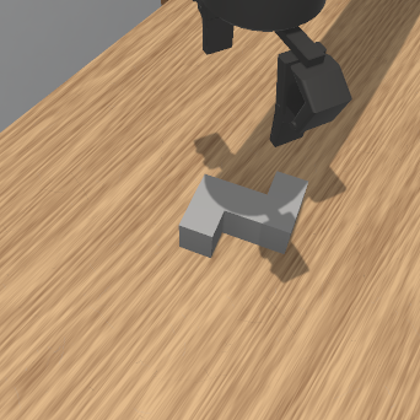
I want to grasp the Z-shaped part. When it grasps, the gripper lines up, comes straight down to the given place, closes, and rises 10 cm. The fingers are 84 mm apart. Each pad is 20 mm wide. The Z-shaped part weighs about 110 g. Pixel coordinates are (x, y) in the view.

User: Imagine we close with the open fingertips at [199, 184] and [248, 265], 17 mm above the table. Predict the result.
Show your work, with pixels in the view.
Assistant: Way in: clear.
The fingers overlap it by 17 mm from their tips.
Width at the pads: 52 mm
Once gripped, the pads press on it about 20° from head-on.
Weight: about 110 g
Center of mass: [244, 213], 24 mm horizontally from the middle of where it's gripped
The pads can hold that.
Answer: It's held firmly, and lifts cleanly.
